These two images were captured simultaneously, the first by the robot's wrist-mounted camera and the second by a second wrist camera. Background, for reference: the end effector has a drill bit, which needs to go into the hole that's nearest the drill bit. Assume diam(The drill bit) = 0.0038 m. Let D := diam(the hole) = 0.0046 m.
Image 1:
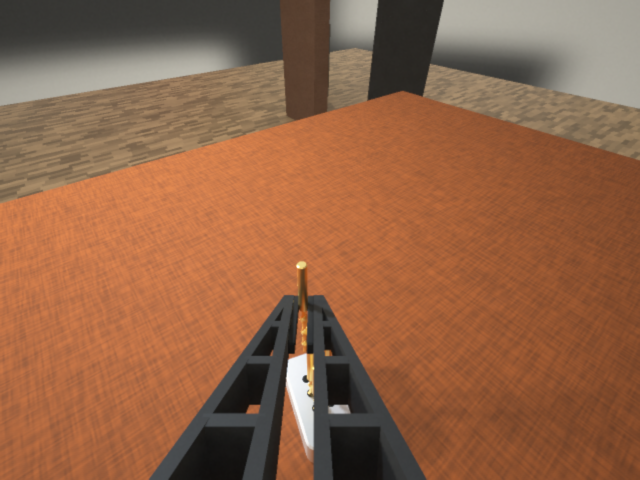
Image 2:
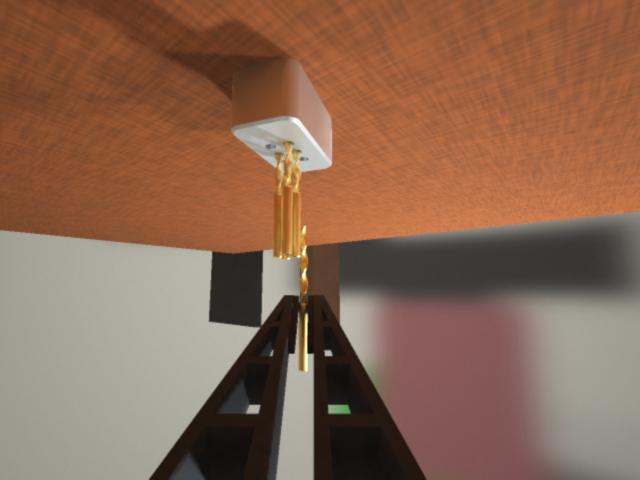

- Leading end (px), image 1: [304, 349]
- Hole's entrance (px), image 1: [306, 378]
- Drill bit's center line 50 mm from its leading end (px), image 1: [302, 281]
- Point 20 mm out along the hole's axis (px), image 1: [305, 361]
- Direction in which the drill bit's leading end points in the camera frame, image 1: [0.00, 0.75, 0.66]
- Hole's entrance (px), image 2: [303, 159]
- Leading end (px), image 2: [303, 226]
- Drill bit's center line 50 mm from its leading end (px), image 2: [303, 346]
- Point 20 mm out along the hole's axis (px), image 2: [303, 202]
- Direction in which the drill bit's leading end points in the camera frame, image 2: [0.00, -0.99, 0.15]
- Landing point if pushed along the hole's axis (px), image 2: [304, 159]
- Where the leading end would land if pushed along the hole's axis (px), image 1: [306, 377]
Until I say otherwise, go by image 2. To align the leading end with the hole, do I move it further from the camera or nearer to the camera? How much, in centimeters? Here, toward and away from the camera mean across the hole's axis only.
Nearer, 0.08 cm
